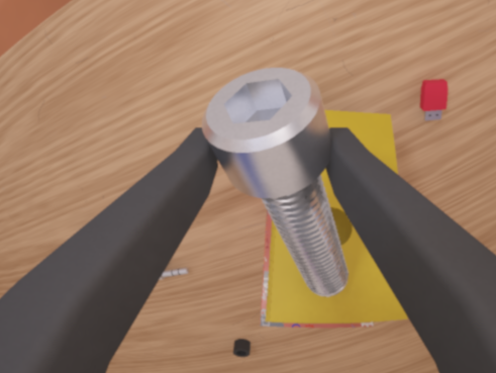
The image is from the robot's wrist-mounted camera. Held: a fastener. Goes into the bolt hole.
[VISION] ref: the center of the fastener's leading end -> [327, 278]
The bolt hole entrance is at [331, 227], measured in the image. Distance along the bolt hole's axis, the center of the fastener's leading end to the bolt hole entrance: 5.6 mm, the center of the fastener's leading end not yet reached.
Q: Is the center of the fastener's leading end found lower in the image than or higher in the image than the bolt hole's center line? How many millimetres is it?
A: Lower, 27 mm
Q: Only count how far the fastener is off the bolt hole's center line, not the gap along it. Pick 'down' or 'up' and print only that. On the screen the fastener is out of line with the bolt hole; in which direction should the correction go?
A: up
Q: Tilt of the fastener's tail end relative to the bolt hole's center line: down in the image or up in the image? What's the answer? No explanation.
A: Up
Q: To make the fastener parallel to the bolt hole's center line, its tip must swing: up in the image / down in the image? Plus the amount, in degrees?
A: Up, 16°
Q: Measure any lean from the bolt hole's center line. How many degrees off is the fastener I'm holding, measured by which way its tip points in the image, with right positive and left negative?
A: 18°
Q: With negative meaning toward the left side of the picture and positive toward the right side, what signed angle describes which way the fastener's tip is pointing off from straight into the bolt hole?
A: +18°
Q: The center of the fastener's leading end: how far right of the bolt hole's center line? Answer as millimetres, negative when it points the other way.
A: -4
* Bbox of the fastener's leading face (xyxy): [308, 261, 347, 295]
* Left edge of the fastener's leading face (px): [308, 281]
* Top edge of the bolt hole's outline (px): [329, 207]
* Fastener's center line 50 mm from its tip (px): [306, 225]
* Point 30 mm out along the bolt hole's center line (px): [344, 209]
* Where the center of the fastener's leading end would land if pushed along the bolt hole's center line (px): [325, 279]
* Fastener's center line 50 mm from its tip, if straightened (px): [355, 259]
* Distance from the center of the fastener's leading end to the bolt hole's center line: 27 mm
